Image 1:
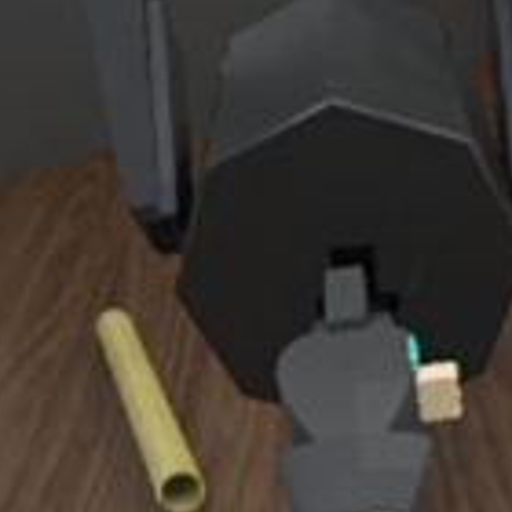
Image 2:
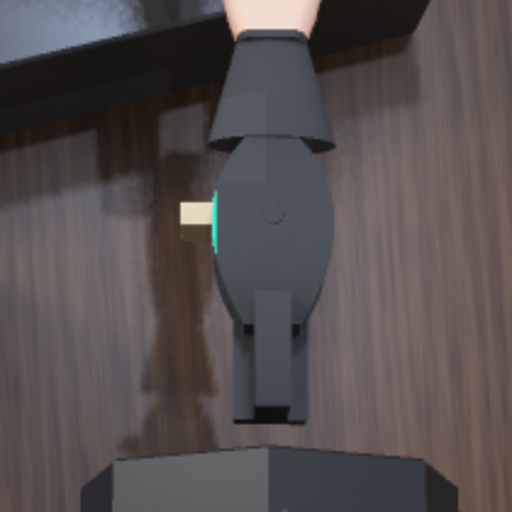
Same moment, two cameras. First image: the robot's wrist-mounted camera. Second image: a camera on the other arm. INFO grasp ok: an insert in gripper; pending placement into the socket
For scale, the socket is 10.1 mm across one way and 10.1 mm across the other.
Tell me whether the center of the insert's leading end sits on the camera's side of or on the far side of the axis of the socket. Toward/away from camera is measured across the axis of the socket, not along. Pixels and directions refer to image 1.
Camera's side

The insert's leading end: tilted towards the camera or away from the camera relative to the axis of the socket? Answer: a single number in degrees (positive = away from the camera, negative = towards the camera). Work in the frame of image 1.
0
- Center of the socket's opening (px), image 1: (355, 285)
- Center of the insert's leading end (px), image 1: (349, 302)
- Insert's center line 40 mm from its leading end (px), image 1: (355, 494)
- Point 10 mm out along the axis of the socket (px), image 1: (357, 322)
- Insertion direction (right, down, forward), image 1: [-0.02, -0.56, 0.83]
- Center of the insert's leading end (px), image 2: (271, 415)
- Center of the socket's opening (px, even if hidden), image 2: (264, 487)
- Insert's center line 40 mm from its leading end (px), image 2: (271, 93)
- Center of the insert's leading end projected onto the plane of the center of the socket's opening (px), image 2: (271, 484)
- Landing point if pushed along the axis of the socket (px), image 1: (348, 273)

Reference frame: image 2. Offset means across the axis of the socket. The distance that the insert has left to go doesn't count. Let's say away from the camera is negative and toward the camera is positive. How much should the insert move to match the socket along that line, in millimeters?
-1.6 mm

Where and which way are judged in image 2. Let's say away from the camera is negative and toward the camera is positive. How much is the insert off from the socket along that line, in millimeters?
+1.6 mm
